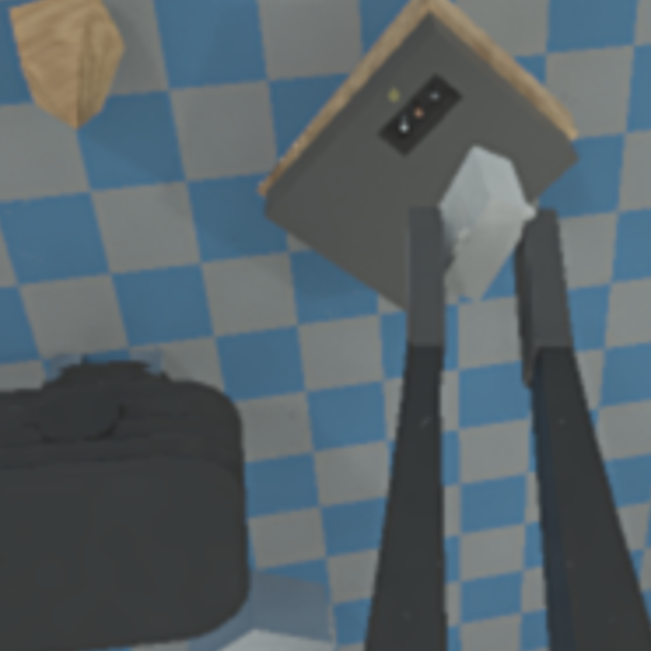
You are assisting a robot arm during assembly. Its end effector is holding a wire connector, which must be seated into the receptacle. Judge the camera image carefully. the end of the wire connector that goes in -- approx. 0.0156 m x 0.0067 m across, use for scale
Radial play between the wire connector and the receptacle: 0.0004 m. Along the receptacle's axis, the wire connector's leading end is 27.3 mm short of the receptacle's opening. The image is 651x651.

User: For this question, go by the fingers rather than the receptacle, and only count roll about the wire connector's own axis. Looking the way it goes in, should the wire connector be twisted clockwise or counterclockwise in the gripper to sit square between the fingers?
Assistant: It should be twisted counterclockwise in the gripper.

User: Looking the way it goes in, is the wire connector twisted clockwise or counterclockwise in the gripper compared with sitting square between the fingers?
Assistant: It's twisted clockwise in the gripper.

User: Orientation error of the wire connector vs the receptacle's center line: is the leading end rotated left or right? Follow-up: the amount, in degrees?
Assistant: 0 deg

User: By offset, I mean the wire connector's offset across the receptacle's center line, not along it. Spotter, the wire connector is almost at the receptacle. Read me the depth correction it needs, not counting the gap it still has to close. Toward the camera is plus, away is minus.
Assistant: +2.1 mm

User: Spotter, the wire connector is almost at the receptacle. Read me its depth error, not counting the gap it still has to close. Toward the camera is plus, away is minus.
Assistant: -2.1 mm

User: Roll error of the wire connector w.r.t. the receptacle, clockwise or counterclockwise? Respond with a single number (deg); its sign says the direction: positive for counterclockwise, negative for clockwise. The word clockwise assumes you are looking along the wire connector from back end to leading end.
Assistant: 17

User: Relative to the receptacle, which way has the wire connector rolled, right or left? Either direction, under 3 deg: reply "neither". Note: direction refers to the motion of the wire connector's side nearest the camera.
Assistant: left

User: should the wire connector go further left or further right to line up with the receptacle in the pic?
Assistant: further left

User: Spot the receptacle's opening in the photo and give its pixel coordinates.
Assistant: (419, 116)

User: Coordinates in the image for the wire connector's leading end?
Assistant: (468, 192)

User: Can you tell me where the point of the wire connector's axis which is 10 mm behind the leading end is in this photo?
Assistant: (477, 224)

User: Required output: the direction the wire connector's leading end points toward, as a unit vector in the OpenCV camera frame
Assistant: [-0.07, -0.61, 0.79]

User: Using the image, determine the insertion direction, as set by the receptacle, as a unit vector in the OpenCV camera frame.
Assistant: [-0.07, -0.61, 0.79]

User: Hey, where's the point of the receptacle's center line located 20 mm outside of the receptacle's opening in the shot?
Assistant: (430, 167)

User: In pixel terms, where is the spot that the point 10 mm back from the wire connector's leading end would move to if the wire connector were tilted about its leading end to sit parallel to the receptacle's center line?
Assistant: (477, 224)

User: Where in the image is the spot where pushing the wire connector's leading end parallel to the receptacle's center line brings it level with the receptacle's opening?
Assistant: (449, 119)
